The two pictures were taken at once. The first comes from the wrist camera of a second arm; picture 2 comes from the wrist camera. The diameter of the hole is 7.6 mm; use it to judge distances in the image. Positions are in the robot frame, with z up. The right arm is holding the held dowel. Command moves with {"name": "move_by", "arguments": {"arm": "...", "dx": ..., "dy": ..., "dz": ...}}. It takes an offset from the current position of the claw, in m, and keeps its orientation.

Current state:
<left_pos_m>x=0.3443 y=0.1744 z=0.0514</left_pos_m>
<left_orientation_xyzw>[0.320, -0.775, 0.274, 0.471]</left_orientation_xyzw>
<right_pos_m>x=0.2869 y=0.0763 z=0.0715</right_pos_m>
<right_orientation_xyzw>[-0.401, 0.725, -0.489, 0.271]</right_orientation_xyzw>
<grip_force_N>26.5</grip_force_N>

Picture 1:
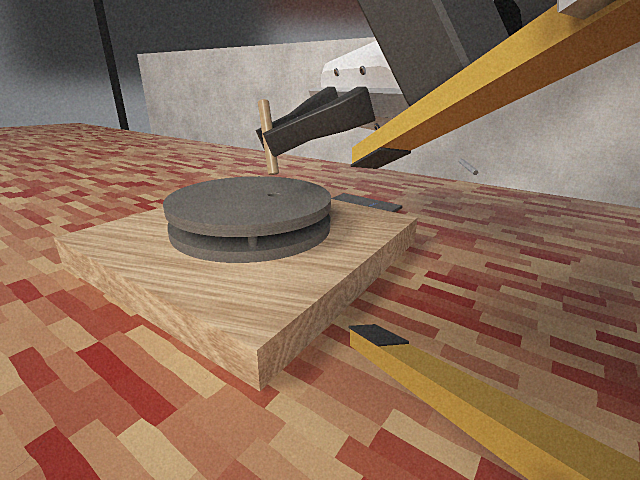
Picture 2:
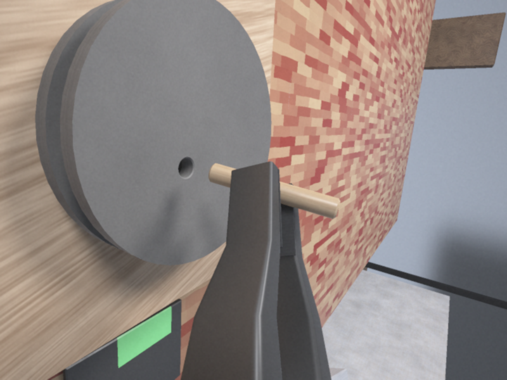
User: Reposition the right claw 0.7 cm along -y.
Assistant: {"name": "move_by", "arguments": {"arm": "right", "dx": 0.0000, "dy": -0.0070, "dz": 0.0000}}
